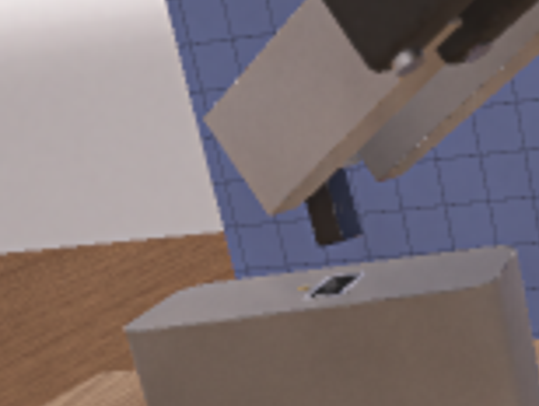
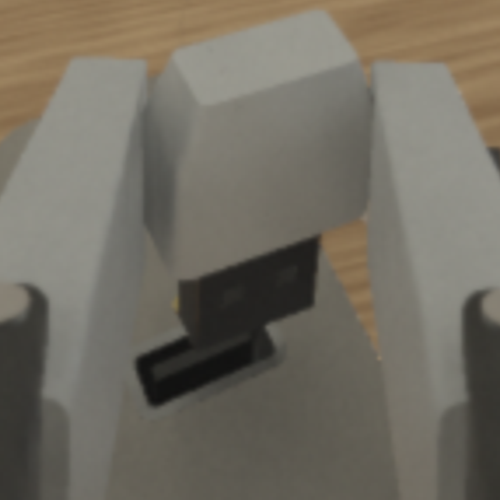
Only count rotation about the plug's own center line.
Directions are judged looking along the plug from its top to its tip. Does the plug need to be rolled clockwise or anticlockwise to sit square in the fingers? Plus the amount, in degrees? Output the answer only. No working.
Clockwise, 26°

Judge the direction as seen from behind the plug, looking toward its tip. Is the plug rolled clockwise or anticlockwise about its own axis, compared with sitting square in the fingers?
Anticlockwise
